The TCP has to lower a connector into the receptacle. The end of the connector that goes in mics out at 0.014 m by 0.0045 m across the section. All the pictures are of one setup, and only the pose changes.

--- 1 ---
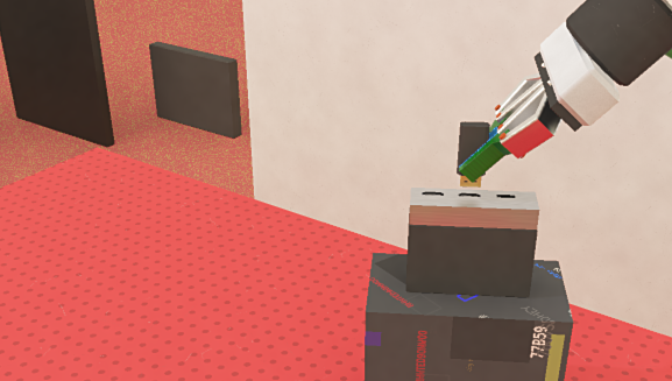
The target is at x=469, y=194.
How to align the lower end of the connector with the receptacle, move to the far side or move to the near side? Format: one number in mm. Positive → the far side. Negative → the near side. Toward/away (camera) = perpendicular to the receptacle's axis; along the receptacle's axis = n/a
0
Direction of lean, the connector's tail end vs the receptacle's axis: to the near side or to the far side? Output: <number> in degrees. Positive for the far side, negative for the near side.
0
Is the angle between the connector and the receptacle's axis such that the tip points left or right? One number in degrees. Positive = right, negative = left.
0
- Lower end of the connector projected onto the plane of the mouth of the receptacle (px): x=469, y=194
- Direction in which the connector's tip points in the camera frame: [0.01, 0.86, 0.50]
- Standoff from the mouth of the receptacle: 7 mm

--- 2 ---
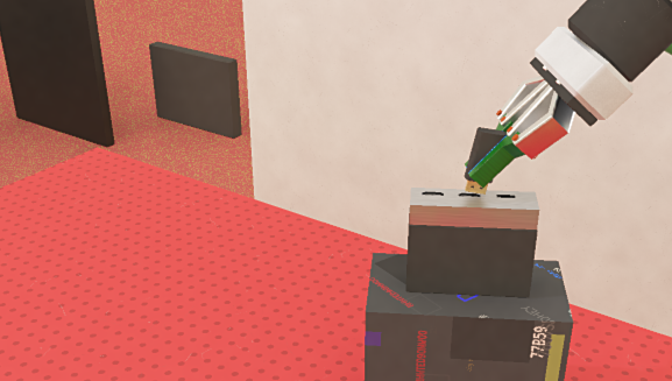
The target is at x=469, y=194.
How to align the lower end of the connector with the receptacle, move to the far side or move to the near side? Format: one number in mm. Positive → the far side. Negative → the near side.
1
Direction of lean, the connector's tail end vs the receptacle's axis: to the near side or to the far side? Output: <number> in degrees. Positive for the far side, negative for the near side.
2
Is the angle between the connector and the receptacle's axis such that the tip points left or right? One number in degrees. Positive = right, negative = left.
-10
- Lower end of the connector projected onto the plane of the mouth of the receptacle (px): x=474, y=195
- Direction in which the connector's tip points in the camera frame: [-0.17, 0.85, 0.49]
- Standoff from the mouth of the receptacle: 3 mm

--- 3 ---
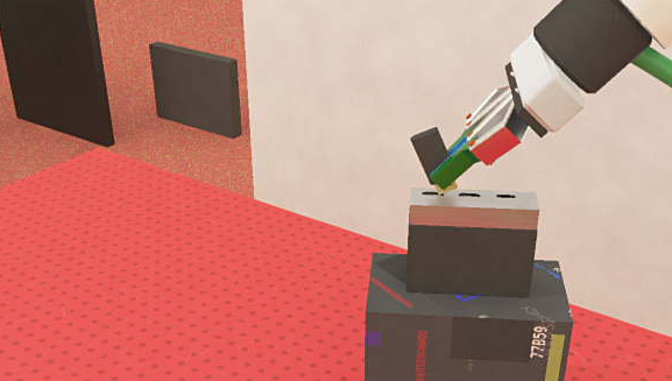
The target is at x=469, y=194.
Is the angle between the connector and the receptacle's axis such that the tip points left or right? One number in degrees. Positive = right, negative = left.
25
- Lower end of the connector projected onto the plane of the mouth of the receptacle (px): x=448, y=194
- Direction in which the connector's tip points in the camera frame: [0.42, 0.81, 0.40]
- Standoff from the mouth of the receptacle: 3 mm

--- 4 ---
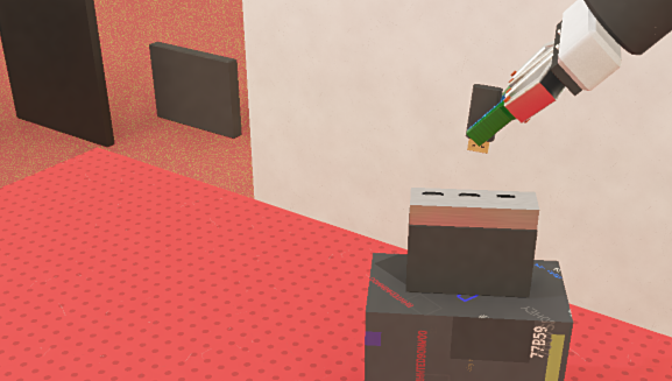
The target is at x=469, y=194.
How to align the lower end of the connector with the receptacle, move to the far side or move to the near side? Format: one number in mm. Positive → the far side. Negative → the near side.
-10
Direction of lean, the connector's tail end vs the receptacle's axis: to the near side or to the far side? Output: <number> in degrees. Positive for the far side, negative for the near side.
3
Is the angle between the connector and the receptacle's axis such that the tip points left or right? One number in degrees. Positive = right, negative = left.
-4
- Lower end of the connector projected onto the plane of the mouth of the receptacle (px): x=474, y=188
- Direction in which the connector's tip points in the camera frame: [-0.07, 0.88, 0.48]
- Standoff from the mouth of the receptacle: 28 mm
